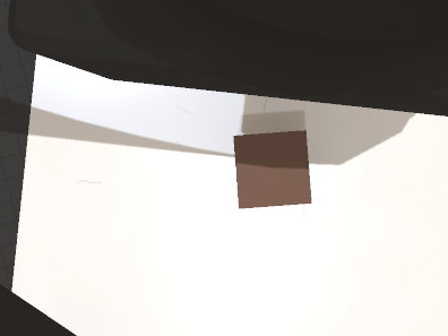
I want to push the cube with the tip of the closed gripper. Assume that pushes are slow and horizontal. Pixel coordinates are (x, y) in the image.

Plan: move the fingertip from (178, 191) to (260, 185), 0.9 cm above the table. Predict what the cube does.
It slides, and turns counterclockwise by about 35° (seen from above).

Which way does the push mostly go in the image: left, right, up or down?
right
